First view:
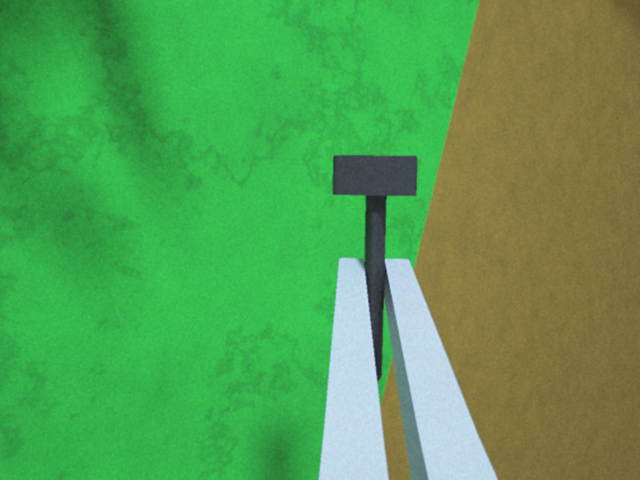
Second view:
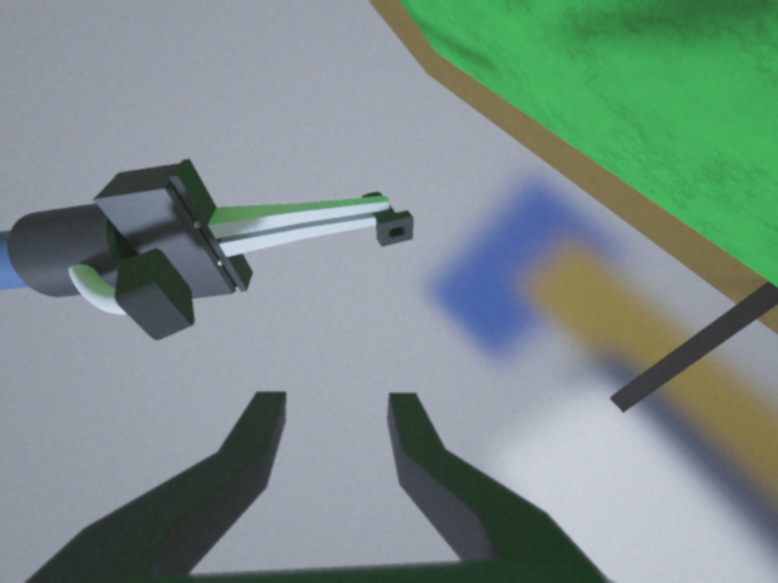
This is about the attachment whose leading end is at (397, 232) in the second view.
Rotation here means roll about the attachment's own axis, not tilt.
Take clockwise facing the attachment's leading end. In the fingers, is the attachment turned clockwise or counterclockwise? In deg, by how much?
Clockwise, 7°
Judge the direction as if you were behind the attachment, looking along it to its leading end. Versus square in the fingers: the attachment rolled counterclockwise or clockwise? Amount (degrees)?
Counterclockwise, 7°
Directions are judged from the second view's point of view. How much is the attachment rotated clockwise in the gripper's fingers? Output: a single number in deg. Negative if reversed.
7
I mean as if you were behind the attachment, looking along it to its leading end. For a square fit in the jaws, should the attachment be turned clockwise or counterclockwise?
Clockwise
